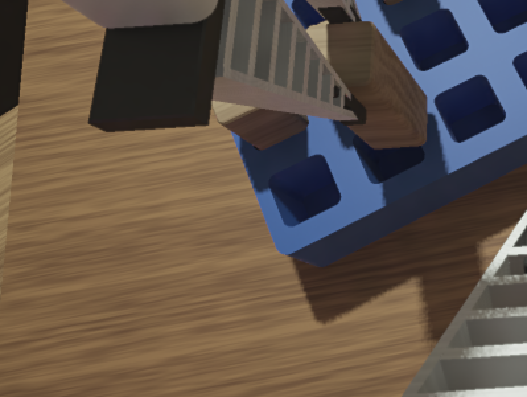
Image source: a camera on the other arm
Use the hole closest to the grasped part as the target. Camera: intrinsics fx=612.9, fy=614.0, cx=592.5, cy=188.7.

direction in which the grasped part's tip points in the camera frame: [0.05, 0.28, 0.96]
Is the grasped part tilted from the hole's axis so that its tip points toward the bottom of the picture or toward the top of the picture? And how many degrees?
0 degrees
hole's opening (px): (388, 148)
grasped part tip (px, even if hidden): (399, 121)
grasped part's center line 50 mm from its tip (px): (354, 72)
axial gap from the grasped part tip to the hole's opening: 8.1 mm
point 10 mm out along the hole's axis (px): (381, 140)
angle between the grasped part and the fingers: 1 degree
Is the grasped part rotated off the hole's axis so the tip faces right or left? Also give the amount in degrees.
right, 1 degree
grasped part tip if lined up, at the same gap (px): (382, 142)
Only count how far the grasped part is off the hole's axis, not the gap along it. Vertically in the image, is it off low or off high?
High
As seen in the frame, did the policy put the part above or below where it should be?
Above
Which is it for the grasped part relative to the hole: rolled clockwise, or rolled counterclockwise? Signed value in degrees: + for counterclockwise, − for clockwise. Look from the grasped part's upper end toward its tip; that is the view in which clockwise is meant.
-25
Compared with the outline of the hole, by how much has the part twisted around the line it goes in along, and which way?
Clockwise, 25°.
